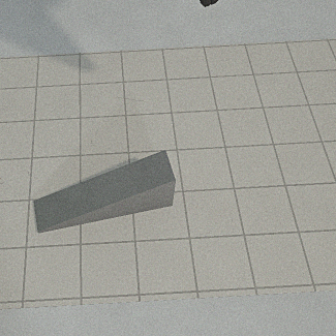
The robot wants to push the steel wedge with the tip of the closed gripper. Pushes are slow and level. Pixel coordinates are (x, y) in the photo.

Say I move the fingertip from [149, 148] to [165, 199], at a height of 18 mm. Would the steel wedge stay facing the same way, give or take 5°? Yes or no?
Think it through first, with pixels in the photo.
In the photo, it goes mostly down.
The center of mass is at [121, 192]. Projected to the push's height, it's at [120, 188].
The push's line passes right of the center of mass.
Pushing down, right of the center of mass, turns it clockwise.
Answer: No
